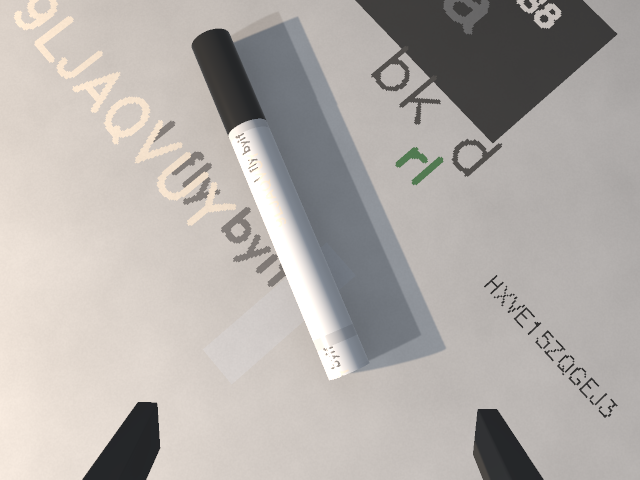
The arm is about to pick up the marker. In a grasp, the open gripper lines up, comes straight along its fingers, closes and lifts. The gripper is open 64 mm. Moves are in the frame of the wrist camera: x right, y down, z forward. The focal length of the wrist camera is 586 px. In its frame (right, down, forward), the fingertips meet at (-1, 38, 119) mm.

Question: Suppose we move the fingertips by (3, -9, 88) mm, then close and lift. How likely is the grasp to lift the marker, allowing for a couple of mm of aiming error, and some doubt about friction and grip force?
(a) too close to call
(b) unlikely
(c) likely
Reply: b

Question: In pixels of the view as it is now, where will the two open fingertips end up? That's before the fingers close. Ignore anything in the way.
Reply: (235, 322) and (417, 325)

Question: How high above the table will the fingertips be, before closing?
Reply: 18 mm

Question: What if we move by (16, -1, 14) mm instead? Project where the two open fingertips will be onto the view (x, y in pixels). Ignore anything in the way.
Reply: (247, 402) and (531, 407)

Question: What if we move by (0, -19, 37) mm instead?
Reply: (197, 310) and (437, 315)

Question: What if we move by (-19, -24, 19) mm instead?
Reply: (100, 299) and (373, 305)

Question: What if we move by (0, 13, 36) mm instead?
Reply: (196, 432) and (438, 437)

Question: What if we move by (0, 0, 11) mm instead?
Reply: (172, 410) and (462, 416)

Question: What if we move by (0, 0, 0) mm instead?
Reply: (159, 425) and (474, 431)
